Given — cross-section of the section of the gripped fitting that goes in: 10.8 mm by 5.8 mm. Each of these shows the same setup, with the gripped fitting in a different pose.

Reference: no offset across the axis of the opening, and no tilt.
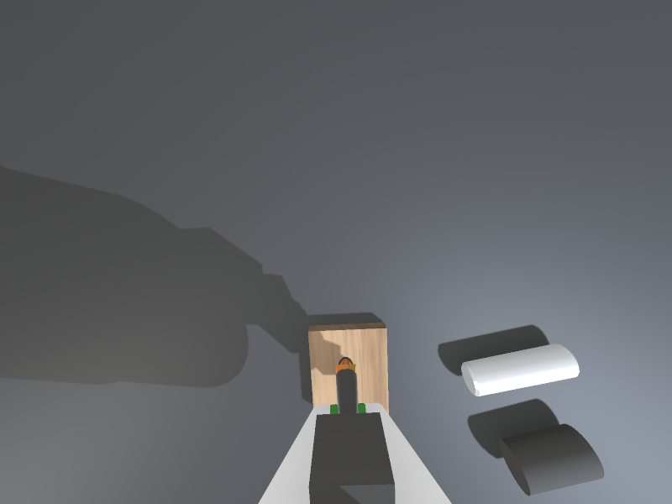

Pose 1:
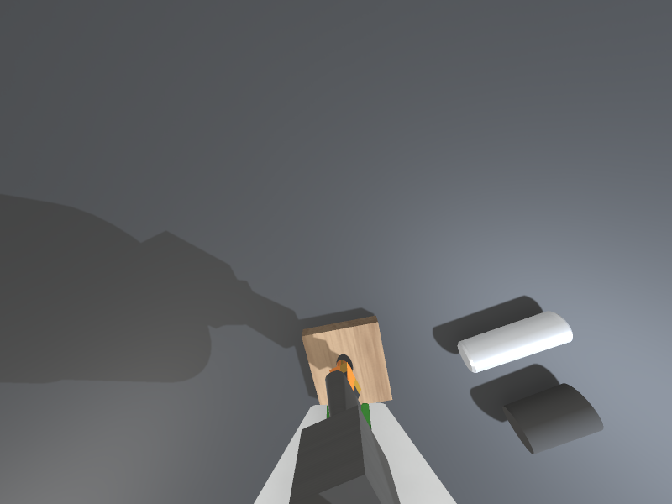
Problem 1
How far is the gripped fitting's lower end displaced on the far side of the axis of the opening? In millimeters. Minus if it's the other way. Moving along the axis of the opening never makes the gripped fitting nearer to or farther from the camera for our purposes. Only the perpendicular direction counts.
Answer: -0.2
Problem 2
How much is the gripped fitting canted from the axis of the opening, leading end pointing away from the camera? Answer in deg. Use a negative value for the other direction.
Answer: 6
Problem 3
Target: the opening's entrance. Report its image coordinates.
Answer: (344, 366)

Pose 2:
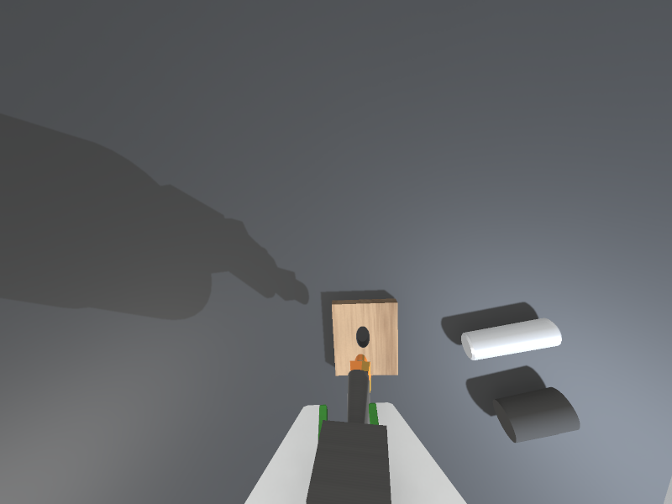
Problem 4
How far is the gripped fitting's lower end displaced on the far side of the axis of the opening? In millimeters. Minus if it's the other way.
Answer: -0.3
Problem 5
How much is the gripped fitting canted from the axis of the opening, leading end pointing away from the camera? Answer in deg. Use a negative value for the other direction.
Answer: -5
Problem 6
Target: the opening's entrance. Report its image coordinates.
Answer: (362, 337)

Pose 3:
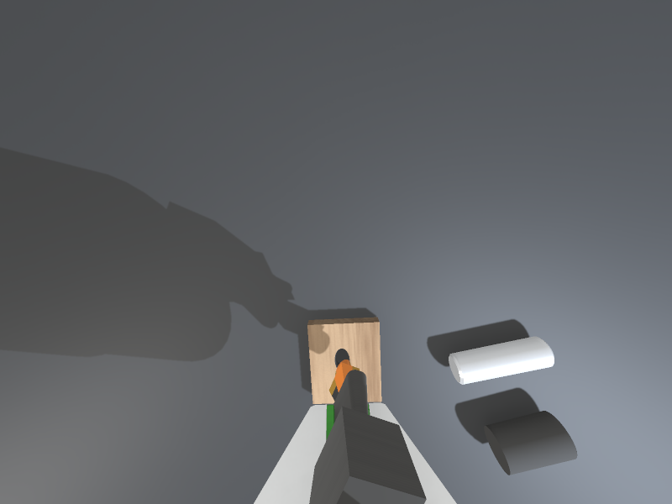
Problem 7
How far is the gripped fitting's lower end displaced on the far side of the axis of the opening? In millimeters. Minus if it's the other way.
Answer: -1.6
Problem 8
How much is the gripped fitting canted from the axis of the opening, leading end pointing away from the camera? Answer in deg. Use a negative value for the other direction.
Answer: 0
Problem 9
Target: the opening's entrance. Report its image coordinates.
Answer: (342, 360)

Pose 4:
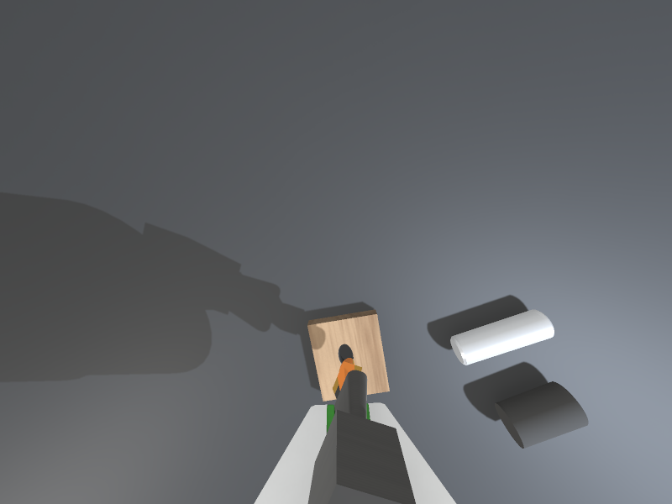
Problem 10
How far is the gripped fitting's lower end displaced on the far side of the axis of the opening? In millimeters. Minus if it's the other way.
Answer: -1.6
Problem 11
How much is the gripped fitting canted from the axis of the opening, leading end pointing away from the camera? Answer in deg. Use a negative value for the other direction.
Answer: -2
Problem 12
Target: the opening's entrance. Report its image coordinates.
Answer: (345, 355)

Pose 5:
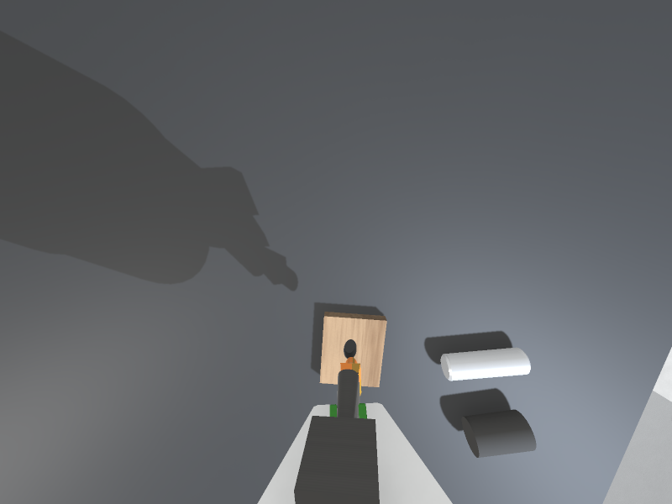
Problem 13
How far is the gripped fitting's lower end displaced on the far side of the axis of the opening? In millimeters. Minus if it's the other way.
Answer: -8.4
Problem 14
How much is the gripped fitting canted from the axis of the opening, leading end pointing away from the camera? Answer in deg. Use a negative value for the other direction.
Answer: 1
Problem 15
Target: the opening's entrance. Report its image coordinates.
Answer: (350, 349)

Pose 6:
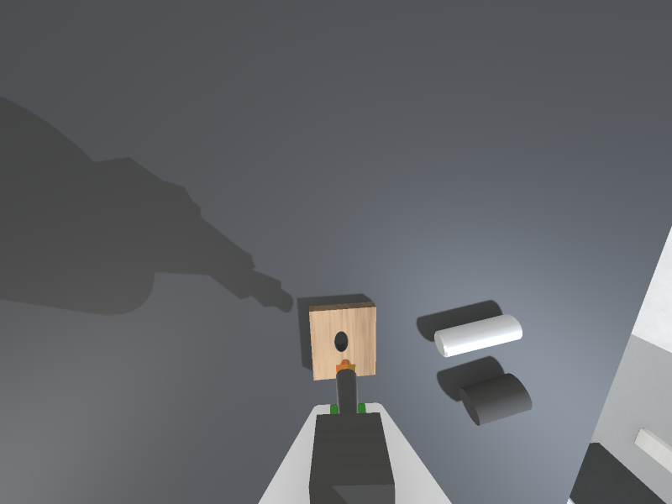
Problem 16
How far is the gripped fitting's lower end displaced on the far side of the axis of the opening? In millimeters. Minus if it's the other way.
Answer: -0.2
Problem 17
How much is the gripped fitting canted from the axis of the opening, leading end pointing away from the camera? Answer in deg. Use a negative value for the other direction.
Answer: 8
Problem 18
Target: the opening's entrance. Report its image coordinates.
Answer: (341, 341)

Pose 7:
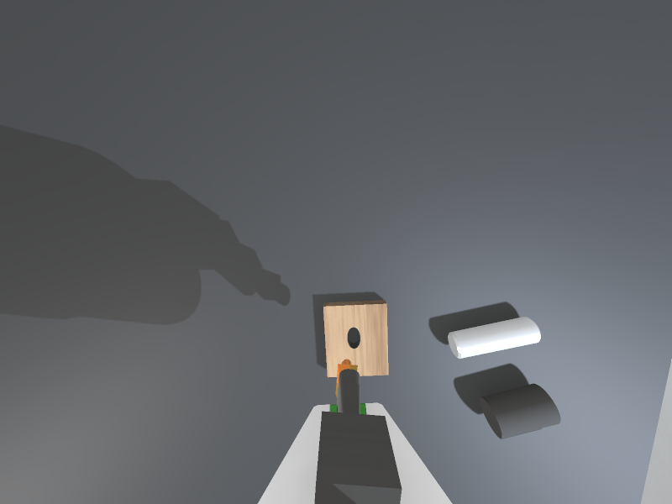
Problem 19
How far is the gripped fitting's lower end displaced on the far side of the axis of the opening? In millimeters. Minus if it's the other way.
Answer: 1.0
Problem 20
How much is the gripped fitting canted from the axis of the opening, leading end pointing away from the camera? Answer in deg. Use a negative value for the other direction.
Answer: 0
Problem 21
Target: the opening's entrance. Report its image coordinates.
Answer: (353, 338)
